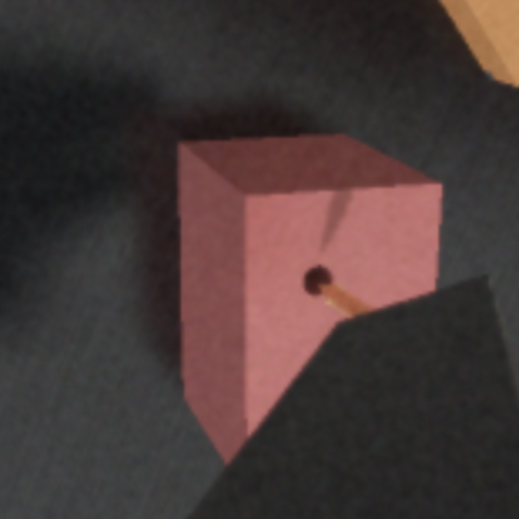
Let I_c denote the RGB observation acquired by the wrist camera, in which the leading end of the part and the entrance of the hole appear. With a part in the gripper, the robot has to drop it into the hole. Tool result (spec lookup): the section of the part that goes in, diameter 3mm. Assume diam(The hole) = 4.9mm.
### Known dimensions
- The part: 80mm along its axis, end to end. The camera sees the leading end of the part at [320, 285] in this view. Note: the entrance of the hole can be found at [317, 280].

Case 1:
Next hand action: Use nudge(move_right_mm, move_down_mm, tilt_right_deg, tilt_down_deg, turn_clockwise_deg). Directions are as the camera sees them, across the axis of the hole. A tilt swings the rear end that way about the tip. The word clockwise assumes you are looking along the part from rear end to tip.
nudge(0.8, 0.5, -4, 0, 0)
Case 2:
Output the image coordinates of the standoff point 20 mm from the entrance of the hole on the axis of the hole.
[370, 326]
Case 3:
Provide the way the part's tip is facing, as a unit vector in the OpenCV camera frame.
[-0.53, -0.30, 0.79]
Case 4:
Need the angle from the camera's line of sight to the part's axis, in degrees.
32 degrees
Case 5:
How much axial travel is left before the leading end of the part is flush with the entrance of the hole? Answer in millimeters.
3.1 mm
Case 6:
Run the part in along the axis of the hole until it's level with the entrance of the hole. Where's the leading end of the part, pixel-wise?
[312, 278]
